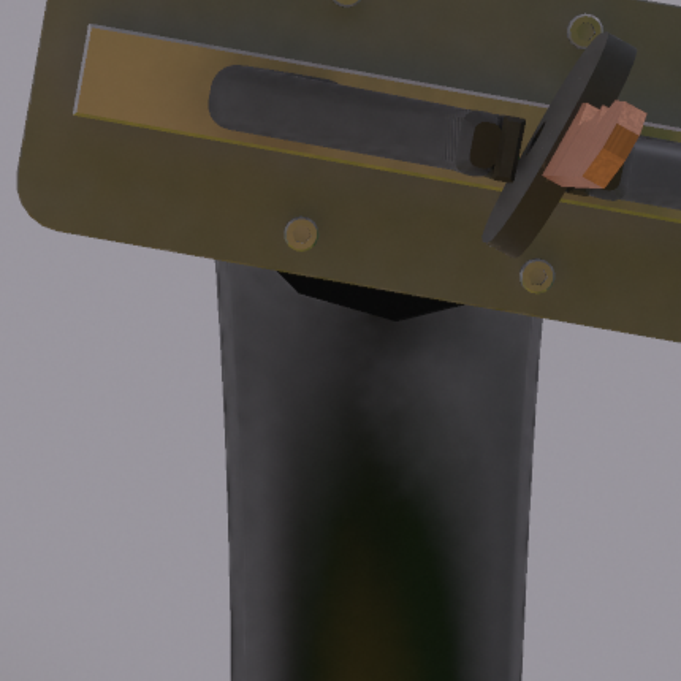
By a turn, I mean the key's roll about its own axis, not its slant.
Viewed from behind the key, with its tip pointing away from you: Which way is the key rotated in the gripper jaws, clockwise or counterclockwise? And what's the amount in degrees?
Counterclockwise, 19 deg
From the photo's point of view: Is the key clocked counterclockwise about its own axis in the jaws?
No
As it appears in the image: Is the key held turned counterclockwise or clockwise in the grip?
Clockwise
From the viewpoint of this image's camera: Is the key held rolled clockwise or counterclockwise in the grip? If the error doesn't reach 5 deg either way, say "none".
Clockwise
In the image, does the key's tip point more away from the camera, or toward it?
Toward
